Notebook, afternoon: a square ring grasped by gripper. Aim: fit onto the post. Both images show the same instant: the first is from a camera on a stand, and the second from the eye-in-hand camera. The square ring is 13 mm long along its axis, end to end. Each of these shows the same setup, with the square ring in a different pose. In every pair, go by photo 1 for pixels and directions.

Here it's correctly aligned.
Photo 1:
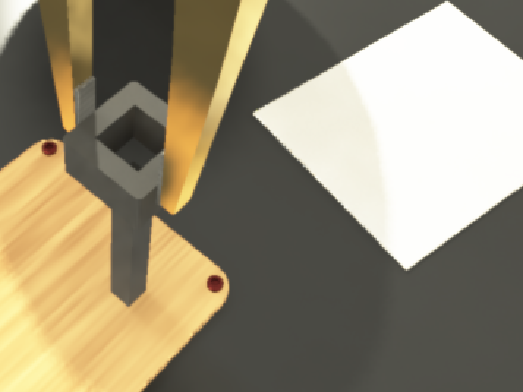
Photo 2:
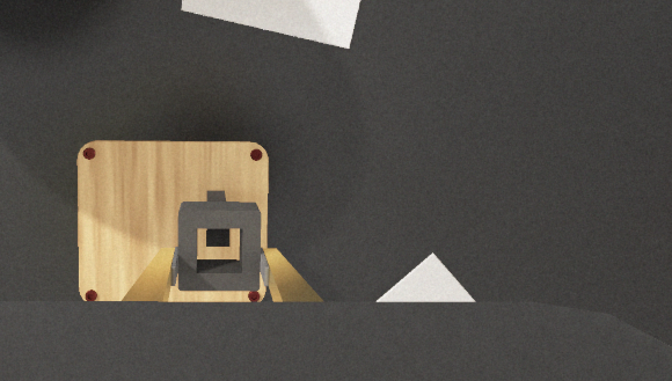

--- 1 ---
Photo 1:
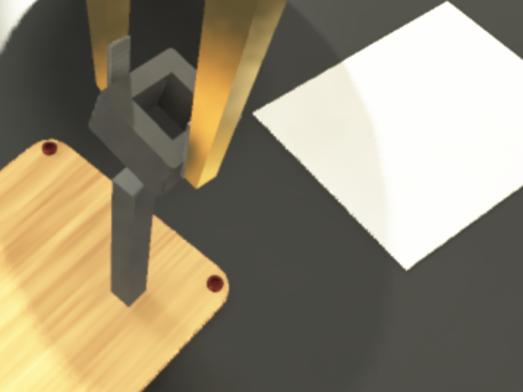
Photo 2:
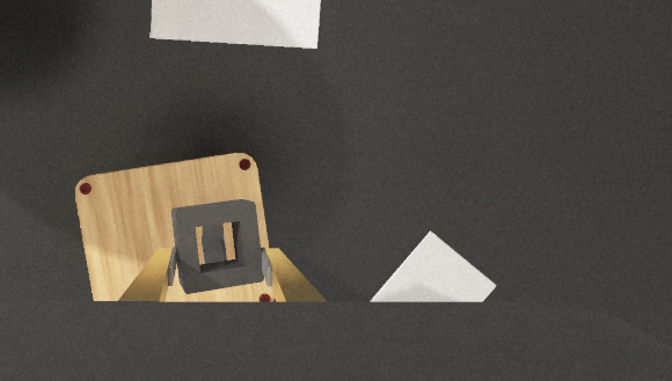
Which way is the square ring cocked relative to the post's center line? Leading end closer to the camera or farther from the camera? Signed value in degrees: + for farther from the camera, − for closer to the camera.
2
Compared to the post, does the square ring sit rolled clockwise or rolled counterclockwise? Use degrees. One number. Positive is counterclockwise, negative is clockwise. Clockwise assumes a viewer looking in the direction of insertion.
-3
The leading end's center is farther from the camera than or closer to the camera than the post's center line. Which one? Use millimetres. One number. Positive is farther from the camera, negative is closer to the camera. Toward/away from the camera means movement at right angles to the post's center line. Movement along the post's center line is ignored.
5.2
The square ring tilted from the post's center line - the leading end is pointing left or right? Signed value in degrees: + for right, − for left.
-13
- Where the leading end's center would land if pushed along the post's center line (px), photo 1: (154,163)
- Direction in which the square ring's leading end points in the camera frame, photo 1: [-0.25, 0.55, 0.79]

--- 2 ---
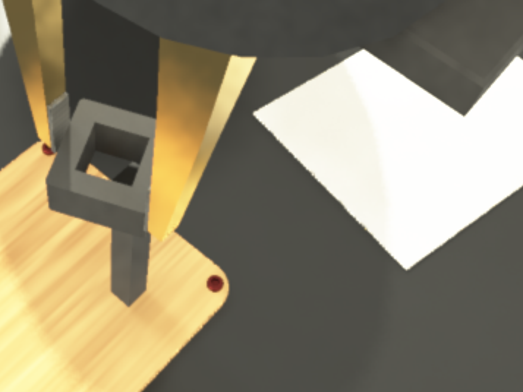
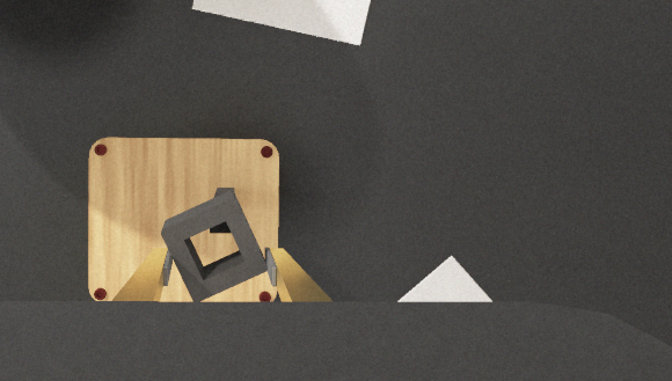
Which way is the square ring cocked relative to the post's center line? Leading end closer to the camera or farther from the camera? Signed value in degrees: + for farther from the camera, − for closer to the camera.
5
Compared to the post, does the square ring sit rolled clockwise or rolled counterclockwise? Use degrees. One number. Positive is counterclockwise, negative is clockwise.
25
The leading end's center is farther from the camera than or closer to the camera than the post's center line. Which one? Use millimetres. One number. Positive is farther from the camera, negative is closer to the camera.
-2.3
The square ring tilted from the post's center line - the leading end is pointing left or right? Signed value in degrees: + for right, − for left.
0
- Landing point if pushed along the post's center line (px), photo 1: (112,186)
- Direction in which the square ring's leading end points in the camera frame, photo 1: [-0.04, 0.54, 0.84]
